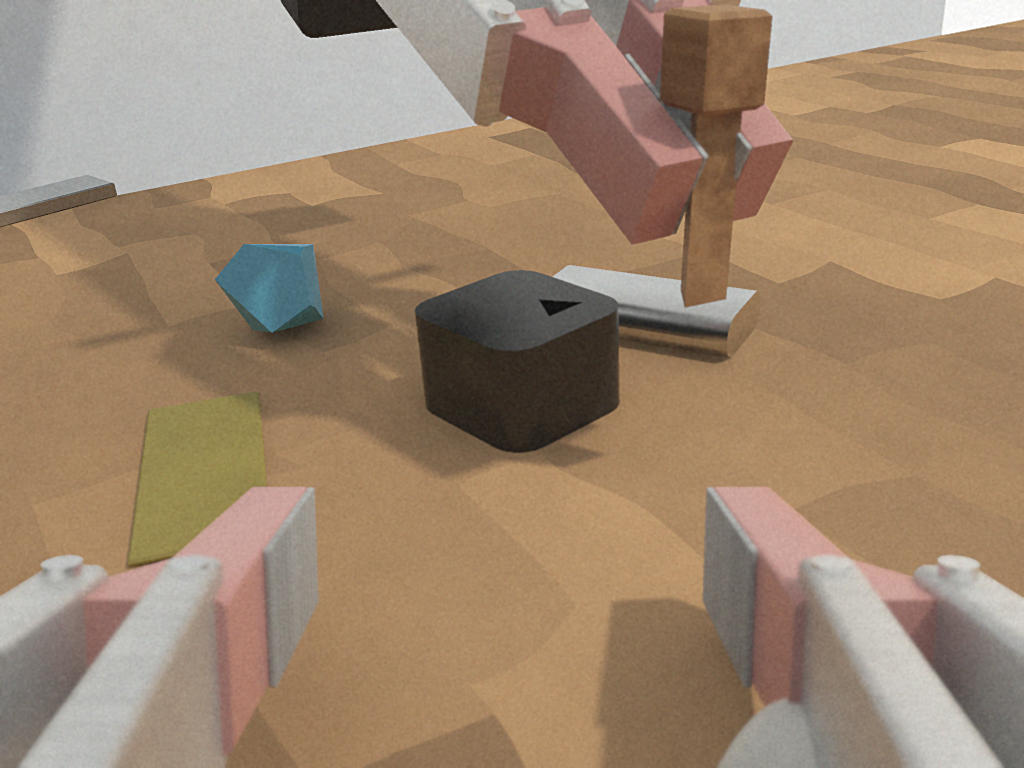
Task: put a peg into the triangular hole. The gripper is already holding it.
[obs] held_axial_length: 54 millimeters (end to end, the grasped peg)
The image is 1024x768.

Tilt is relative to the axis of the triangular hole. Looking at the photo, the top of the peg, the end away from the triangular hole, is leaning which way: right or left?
right

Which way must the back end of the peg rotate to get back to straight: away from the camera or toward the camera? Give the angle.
Toward the camera, 2°

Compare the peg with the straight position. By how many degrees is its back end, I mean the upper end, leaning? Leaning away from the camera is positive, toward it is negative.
+2°

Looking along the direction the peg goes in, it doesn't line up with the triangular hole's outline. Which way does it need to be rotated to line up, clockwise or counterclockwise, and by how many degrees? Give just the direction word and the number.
counterclockwise 15

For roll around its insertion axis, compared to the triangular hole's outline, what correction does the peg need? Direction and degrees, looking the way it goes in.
Counterclockwise 15°

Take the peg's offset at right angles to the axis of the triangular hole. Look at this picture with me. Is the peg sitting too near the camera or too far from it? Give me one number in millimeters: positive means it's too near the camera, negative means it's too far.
+28 mm

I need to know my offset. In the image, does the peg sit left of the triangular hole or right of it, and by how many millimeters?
Right of it, 30 mm
